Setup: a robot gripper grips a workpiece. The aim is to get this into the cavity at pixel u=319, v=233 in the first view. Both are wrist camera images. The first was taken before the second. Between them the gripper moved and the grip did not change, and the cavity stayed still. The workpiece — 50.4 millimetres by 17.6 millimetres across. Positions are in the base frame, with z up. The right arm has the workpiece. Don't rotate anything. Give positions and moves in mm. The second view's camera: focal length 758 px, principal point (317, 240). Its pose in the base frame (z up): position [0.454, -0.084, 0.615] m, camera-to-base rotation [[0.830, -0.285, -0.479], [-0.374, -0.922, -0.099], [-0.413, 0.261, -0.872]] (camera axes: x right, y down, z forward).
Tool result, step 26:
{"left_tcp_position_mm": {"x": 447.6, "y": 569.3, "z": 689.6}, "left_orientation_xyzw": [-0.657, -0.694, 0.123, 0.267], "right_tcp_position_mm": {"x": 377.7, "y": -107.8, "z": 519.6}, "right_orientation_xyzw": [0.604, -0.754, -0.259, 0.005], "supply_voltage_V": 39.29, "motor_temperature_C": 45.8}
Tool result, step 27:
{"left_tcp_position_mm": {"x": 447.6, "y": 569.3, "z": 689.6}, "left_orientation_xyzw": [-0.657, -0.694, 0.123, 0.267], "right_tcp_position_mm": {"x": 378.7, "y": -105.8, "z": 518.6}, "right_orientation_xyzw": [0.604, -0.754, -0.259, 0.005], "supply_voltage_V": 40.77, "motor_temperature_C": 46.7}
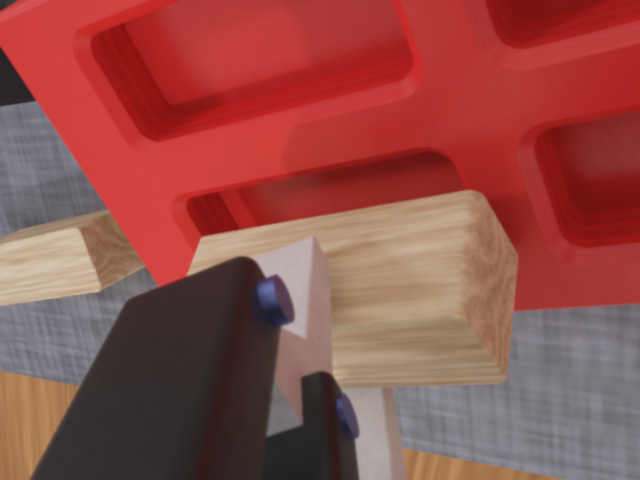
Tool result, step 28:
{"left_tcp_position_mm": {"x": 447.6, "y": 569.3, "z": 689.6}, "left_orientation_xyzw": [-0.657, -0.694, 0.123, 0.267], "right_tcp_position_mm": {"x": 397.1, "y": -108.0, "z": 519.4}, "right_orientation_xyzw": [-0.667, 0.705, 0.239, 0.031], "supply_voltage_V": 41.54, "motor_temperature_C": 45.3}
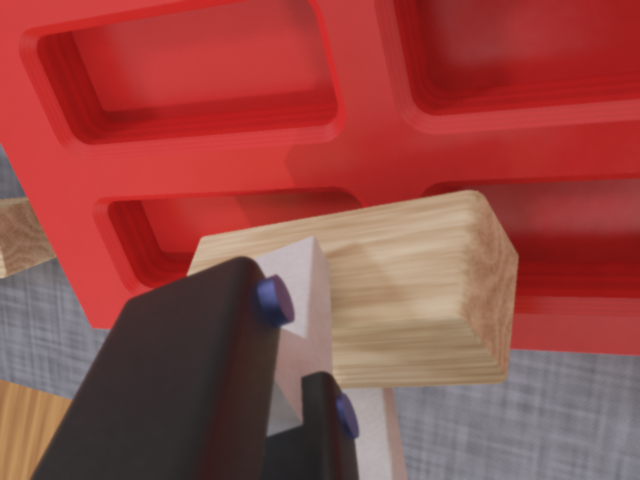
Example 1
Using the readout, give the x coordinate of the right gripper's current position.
397.1 mm
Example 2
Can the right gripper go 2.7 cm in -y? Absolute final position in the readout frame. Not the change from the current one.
{"x": 397.1, "y": -135.0, "z": 519.4}
